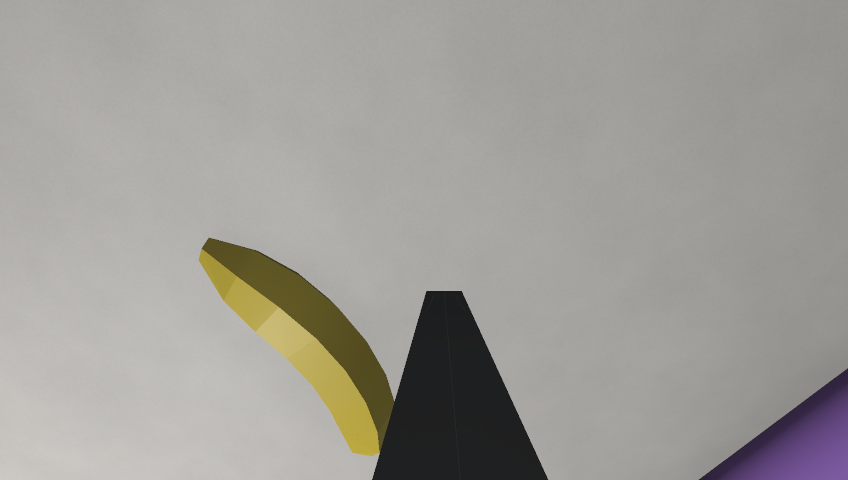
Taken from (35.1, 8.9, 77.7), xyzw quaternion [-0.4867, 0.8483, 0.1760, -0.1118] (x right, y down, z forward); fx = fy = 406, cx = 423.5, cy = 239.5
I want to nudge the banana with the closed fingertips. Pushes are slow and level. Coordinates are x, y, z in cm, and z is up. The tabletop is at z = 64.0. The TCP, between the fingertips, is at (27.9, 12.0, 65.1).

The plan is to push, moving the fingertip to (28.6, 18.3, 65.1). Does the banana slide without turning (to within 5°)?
No.
